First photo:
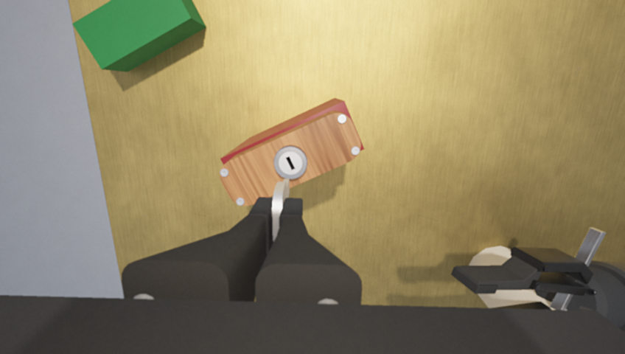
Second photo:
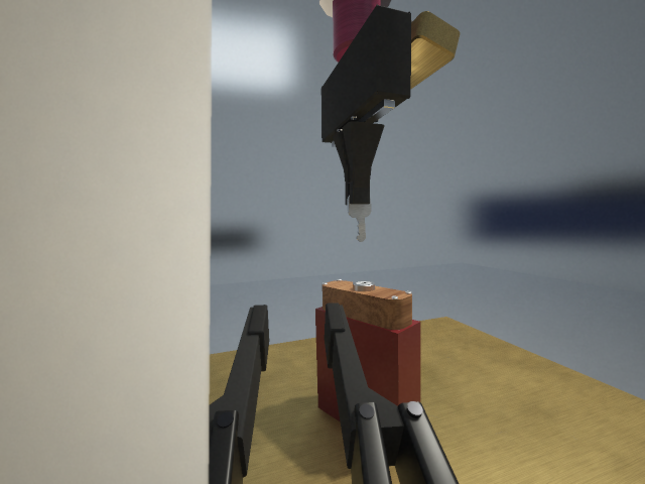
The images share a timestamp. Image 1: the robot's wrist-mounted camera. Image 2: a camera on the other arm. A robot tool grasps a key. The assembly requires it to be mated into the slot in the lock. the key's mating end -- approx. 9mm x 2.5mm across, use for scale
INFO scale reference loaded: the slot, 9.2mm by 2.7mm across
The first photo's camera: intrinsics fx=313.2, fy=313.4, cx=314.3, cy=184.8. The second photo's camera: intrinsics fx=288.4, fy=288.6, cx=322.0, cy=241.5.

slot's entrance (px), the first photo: (290, 163)
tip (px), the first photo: (287, 185)
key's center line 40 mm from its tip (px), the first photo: (278, 217)
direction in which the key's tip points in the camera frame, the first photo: [0.00, -0.33, 0.95]
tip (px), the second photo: (361, 241)
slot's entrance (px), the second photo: (363, 283)
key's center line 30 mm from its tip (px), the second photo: (359, 210)
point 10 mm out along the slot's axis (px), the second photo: (363, 273)
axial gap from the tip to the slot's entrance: 40.7 mm
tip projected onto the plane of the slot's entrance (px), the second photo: (361, 283)
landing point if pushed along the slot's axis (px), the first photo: (292, 167)
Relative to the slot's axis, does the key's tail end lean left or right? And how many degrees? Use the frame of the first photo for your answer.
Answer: 0.0°
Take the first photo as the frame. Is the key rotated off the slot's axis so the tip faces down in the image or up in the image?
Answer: up
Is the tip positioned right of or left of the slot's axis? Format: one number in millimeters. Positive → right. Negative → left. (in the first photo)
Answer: 1.1
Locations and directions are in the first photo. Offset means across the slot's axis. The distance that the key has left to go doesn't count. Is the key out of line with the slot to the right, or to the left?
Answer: right
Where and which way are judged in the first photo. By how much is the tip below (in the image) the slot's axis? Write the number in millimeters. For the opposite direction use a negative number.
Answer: 2.6
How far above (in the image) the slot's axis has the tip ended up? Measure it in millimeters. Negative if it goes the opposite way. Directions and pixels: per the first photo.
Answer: -2.6
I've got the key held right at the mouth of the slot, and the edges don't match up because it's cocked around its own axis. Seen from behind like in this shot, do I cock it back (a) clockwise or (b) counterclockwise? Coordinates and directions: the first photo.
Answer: b
